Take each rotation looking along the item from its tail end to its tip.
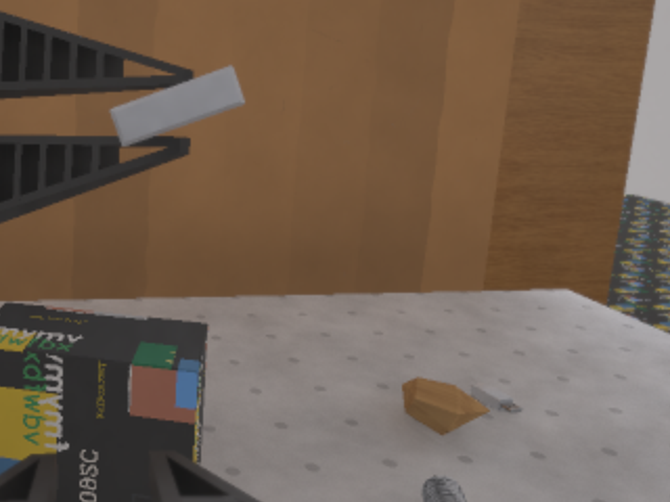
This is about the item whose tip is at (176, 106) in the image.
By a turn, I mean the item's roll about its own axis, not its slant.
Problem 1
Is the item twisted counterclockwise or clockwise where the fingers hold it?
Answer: Clockwise
